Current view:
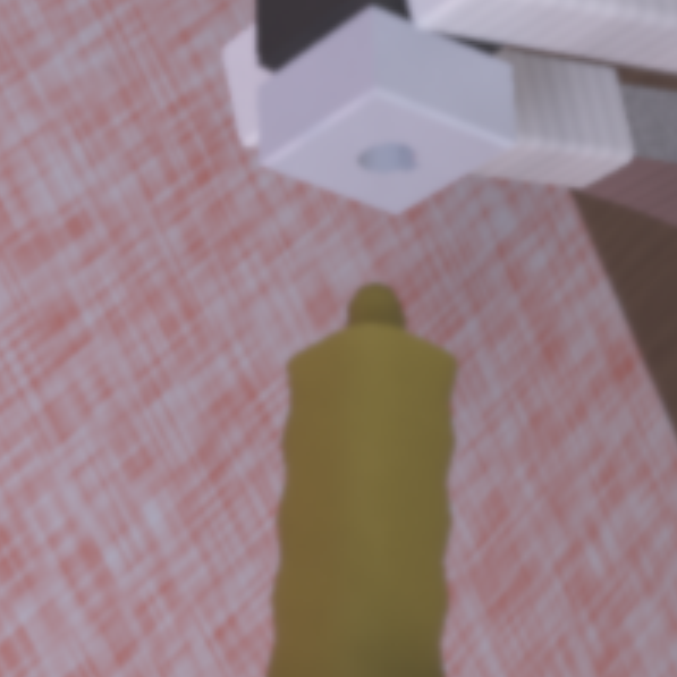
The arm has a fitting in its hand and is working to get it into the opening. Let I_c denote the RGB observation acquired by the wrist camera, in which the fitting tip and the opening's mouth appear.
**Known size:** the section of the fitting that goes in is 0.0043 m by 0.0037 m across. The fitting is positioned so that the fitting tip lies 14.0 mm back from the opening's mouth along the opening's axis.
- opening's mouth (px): [386, 158]
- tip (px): [375, 292]
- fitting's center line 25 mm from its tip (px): [357, 627]
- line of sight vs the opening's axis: 60°
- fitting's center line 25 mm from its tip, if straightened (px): [390, 638]
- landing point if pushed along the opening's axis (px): [367, 112]
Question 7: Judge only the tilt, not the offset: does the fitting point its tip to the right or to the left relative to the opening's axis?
right
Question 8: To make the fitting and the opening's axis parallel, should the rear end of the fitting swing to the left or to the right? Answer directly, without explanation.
right
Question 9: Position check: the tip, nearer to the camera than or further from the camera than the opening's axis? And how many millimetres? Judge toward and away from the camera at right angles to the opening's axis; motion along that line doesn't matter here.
nearer, 6.5 mm
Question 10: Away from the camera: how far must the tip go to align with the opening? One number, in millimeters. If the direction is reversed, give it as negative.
+6.5
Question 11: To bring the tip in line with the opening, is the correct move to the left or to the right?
right
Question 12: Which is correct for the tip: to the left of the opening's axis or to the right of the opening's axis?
left
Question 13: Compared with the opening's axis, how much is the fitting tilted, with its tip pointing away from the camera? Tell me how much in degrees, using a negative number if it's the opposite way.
+5
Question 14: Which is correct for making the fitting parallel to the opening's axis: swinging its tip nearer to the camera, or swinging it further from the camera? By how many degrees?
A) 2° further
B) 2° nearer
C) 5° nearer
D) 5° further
C
